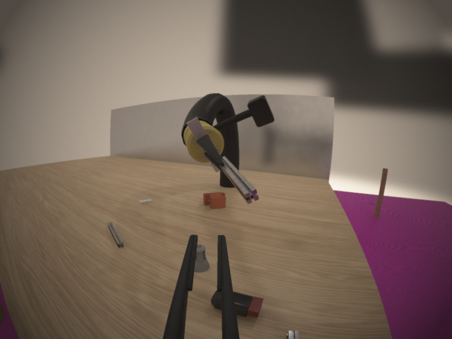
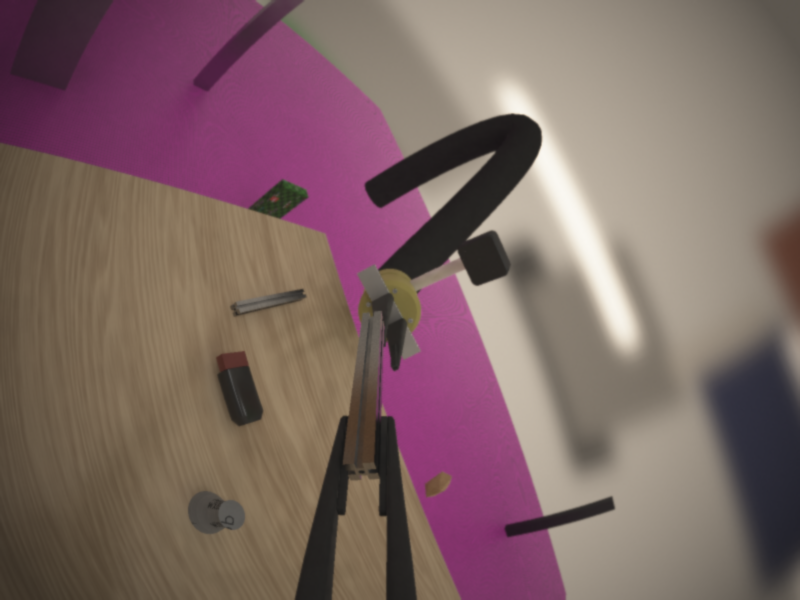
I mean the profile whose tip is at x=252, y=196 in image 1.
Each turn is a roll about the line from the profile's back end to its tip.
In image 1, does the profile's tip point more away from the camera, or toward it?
toward
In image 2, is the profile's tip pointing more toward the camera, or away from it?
away
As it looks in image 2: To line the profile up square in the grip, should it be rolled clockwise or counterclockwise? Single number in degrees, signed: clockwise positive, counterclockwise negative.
8.7
